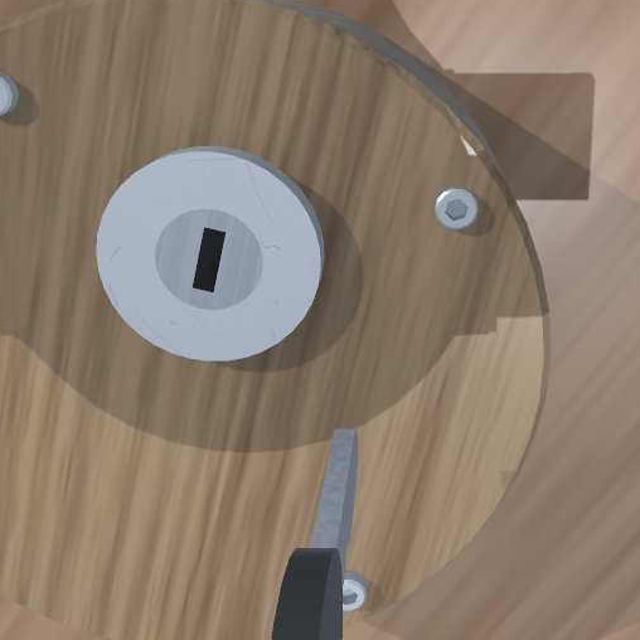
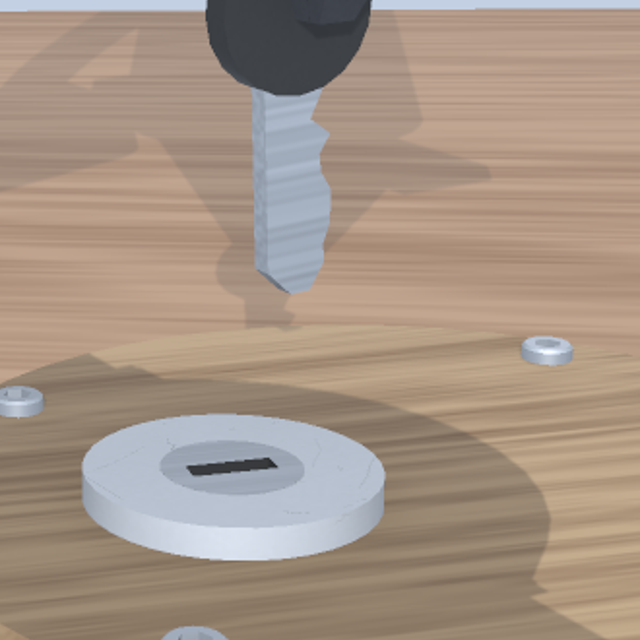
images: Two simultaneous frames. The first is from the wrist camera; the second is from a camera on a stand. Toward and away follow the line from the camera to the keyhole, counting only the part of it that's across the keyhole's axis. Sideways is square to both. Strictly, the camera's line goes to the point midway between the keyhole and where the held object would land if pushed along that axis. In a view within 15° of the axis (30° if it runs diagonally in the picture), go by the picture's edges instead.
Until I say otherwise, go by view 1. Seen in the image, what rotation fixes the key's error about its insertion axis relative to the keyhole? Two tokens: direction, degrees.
clockwise 15
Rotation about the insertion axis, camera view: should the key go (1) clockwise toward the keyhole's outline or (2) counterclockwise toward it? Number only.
1
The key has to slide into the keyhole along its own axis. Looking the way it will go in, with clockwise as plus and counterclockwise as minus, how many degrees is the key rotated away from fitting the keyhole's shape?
-15°
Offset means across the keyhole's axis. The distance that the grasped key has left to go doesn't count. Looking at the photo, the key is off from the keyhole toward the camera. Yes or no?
No
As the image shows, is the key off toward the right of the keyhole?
Yes
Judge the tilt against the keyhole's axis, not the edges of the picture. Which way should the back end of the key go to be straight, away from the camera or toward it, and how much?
Away from the camera, 2 degrees.
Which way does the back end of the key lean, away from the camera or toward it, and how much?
Toward the camera, 2 degrees.
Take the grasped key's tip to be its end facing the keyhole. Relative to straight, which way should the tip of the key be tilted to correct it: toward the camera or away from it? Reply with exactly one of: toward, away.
toward
